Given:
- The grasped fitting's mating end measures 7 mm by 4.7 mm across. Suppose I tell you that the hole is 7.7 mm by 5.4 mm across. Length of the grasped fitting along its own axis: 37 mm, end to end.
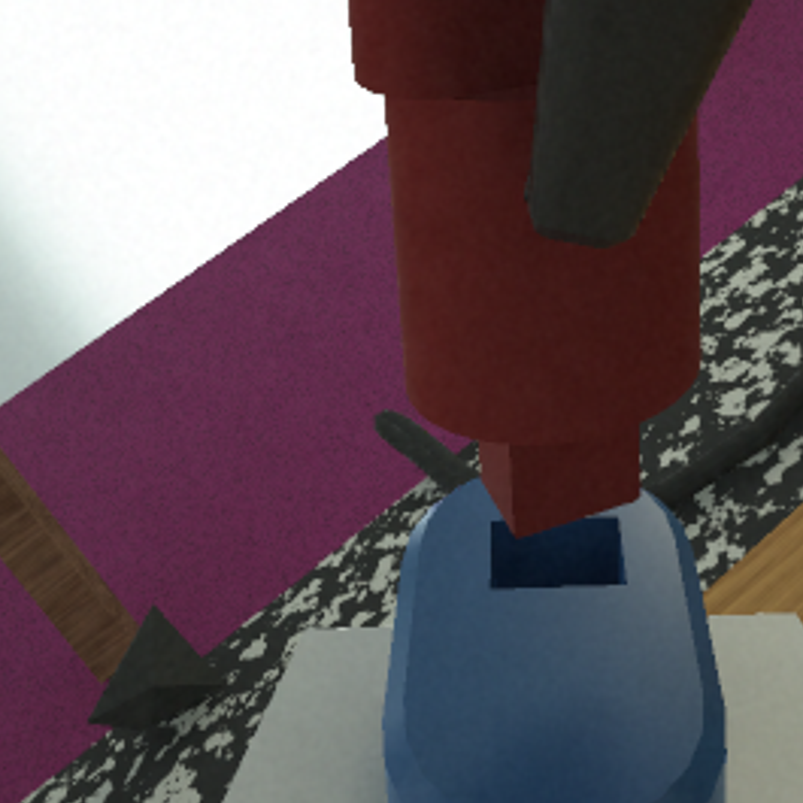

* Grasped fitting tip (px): x=559, y=493
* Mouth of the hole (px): x=556, y=551
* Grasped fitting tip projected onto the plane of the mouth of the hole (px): x=564, y=621

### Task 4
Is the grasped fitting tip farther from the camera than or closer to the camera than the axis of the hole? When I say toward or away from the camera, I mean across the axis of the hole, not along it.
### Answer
Closer

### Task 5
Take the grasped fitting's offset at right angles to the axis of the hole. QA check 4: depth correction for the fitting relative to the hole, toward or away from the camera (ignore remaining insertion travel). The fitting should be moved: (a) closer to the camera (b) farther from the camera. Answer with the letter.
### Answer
b

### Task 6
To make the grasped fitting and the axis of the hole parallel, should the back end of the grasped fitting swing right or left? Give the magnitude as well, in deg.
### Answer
0°

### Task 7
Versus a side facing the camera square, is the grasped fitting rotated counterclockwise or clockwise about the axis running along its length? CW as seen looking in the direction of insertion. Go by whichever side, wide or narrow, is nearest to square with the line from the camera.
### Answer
Counterclockwise

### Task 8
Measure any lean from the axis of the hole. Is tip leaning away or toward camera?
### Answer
toward

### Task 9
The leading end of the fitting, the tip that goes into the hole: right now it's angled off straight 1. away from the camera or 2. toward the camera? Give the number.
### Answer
2

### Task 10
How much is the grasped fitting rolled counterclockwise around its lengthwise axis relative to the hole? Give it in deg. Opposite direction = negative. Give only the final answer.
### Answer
22
